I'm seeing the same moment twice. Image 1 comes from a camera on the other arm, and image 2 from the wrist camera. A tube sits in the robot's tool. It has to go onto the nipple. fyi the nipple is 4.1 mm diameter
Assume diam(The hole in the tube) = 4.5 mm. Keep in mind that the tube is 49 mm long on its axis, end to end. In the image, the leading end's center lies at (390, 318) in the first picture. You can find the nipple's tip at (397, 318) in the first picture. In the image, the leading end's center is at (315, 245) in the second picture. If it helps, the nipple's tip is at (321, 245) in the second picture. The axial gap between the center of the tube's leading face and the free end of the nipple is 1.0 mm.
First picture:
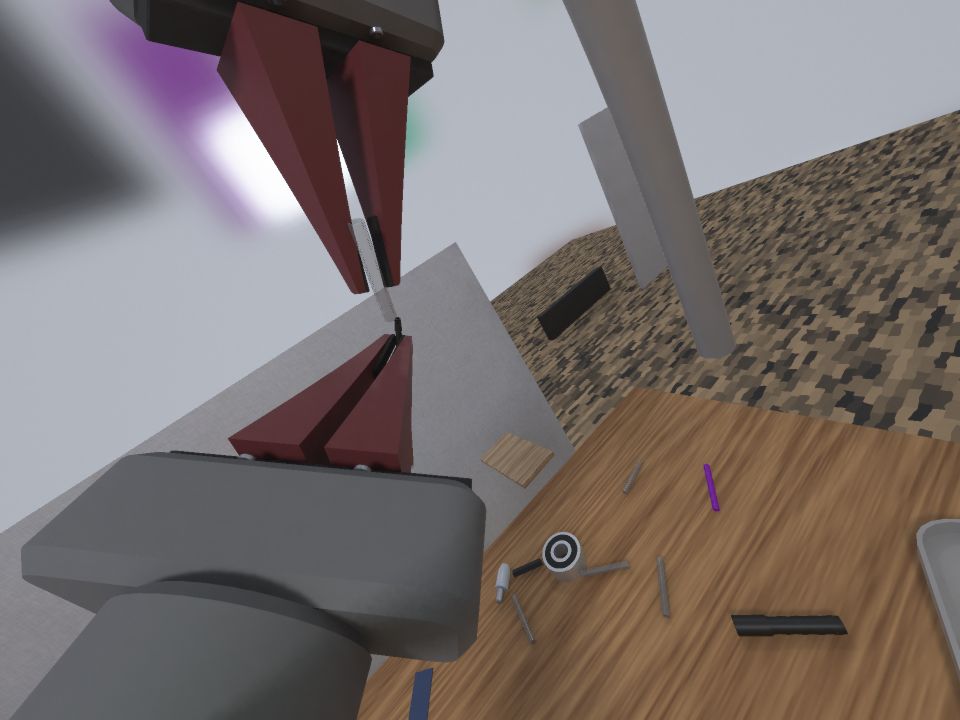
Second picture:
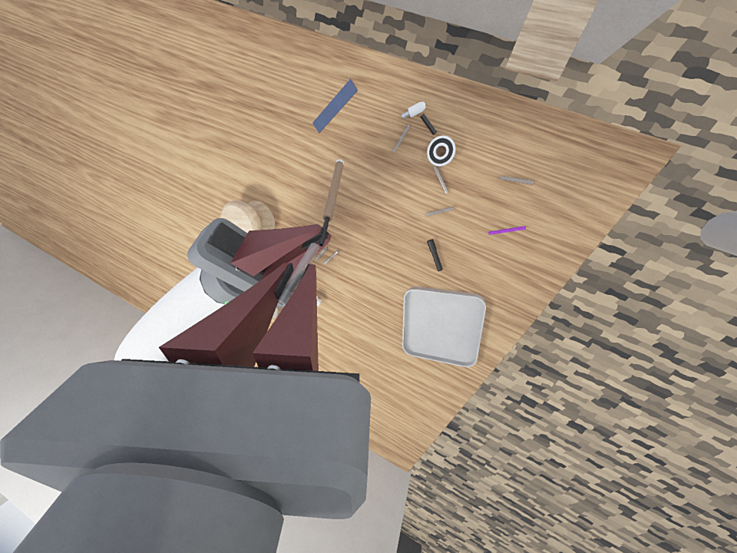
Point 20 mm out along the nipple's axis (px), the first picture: (394, 280)
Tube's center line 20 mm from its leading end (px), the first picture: (378, 284)
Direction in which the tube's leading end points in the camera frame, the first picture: [0.09, 0.70, 0.71]
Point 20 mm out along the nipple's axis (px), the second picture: (316, 266)
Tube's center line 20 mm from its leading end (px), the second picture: (302, 267)
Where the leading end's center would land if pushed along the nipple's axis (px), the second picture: (315, 244)
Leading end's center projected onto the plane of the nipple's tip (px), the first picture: (390, 320)

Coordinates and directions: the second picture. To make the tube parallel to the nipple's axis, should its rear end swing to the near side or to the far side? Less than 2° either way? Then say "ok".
Near side

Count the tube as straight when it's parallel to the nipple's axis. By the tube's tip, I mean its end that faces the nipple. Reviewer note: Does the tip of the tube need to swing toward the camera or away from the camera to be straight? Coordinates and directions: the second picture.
The tip needs to swing 9° away from the camera.

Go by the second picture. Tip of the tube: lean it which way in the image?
Left

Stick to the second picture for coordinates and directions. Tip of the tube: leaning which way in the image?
Right

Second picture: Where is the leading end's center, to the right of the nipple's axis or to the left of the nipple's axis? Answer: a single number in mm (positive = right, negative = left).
-4

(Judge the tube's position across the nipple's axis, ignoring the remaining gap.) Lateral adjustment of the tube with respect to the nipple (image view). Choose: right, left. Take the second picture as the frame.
Right
